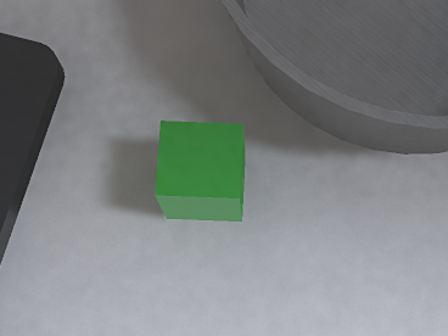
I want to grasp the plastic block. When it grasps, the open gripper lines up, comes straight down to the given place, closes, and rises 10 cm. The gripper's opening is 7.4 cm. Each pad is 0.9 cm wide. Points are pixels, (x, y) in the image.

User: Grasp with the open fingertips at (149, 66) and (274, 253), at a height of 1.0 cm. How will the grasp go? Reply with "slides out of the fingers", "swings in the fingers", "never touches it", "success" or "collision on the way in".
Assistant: success
